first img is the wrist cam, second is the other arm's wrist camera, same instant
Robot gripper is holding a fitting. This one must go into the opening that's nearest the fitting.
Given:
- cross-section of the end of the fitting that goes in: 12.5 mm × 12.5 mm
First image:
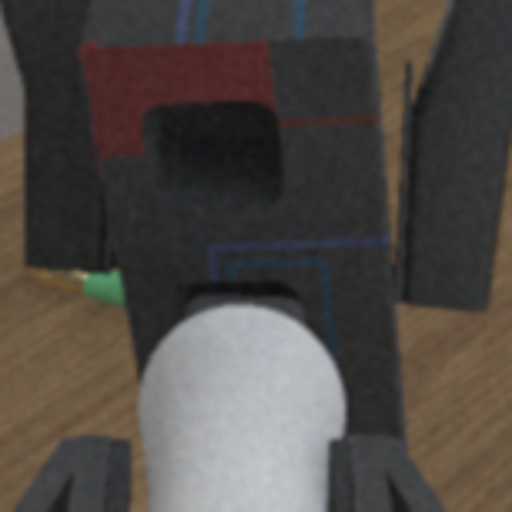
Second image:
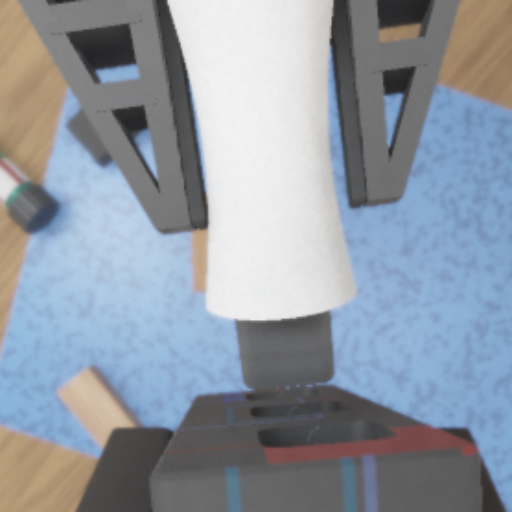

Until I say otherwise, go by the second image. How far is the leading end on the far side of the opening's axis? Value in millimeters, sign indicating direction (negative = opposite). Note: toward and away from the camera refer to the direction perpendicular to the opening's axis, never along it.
-3.5
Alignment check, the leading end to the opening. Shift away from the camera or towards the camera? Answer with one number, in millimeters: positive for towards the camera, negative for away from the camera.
-3.5
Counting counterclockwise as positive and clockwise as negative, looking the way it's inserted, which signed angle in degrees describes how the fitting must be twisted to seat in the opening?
6°
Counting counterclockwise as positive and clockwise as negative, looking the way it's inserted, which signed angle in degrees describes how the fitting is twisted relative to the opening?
-6°
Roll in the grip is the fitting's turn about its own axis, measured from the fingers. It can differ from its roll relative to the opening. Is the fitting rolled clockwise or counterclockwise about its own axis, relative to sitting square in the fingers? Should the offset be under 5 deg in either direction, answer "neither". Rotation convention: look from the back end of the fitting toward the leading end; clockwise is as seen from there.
neither
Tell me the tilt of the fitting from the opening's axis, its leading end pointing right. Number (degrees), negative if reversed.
+1
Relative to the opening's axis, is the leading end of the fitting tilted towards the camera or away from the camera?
away
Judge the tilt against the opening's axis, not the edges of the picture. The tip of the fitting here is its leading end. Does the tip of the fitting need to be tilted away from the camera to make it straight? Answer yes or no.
no
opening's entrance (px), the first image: [238, 328]
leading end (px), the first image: [244, 349]
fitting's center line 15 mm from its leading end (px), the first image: [240, 437]
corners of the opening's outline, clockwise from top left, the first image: [166, 283], [296, 279], [307, 373], [182, 376]
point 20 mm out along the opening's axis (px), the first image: [226, 493]
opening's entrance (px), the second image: [298, 408]
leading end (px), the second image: [288, 370]
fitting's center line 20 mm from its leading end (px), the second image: [274, 224]
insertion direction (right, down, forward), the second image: [0.07, 0.99, 0.13]
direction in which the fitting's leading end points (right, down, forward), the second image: [0.09, 0.90, 0.43]
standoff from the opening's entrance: 5.9 mm
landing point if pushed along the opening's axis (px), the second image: [291, 411]
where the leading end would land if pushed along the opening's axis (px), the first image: [247, 305]
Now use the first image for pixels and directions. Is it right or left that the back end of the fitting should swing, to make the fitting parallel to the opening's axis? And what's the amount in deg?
1 deg left
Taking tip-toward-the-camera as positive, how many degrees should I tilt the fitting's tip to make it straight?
18 degrees
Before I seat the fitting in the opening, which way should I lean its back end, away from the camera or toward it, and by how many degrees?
Away from the camera, by 18 degrees.
